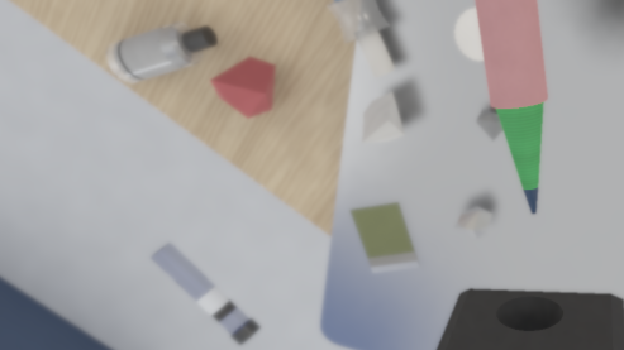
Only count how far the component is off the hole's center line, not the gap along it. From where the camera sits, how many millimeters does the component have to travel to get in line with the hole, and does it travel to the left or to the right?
1 mm, to the left
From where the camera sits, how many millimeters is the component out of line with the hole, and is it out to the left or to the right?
1 mm, to the right
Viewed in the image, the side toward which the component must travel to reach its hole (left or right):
Left
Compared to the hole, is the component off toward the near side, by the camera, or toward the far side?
Toward the far side, 4 mm.
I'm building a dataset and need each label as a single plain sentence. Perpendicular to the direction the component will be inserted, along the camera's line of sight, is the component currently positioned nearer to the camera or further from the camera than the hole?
It is positioned further from the camera.
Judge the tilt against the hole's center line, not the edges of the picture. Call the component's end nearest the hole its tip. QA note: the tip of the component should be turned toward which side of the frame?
Left
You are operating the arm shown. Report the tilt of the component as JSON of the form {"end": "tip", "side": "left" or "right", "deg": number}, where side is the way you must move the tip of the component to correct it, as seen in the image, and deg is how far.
{"end": "tip", "side": "left", "deg": 6.3}
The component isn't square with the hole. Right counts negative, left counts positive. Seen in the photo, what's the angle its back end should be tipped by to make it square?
-6.3°
